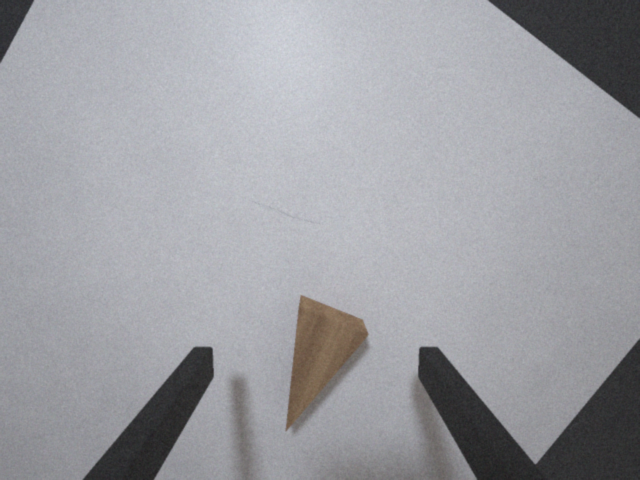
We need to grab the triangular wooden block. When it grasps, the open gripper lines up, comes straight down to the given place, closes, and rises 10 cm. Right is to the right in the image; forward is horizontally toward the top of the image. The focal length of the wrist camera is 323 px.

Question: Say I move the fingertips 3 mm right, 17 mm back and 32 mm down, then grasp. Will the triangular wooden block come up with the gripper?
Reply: Yes.

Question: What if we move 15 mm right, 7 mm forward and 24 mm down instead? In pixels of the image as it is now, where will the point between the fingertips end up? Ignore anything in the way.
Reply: (344, 325)

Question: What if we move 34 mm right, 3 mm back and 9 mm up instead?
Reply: (395, 377)
